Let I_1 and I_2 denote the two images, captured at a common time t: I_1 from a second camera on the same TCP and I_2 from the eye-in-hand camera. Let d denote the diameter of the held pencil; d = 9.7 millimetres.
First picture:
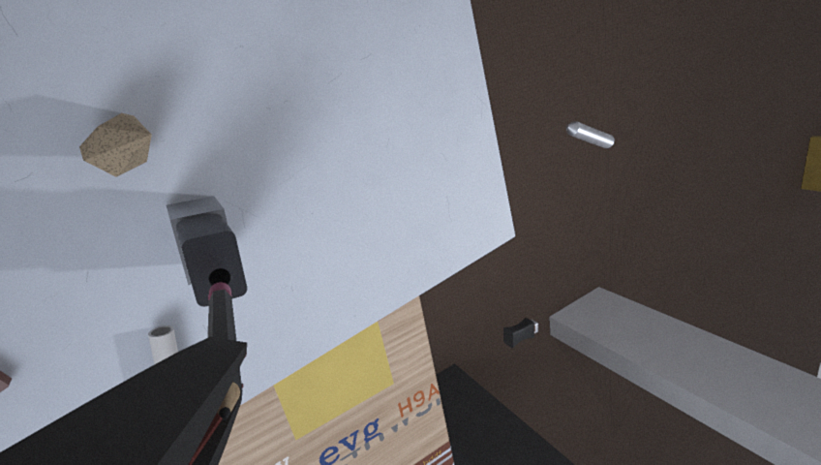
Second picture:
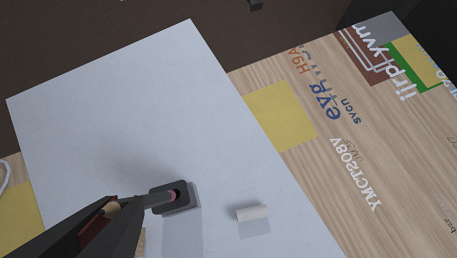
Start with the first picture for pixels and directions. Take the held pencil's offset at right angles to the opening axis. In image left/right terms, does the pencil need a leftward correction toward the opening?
No
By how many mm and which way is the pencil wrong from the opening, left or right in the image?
2.4 mm left
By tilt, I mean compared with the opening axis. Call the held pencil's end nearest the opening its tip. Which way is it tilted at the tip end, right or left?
right
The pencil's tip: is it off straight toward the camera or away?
Away, by 7°.
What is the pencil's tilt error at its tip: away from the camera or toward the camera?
The tip is off by 7° away from the camera.
